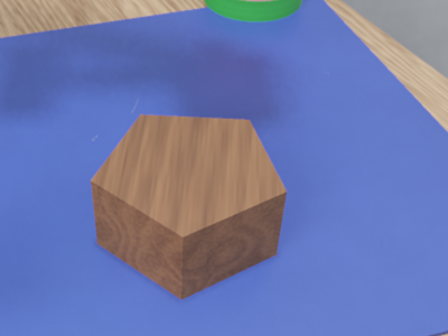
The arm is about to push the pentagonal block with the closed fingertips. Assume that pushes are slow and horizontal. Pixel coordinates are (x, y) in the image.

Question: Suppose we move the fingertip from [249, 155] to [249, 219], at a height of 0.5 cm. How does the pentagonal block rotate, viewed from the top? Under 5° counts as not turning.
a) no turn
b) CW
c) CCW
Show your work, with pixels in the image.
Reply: In the image, it goes mostly down.
The center of mass is at [188, 198]. Projected to the push's height, it's at [188, 221].
The push's line passes right of the center of mass.
Pushing down, right of the center of mass, turns it clockwise.
Answer: b
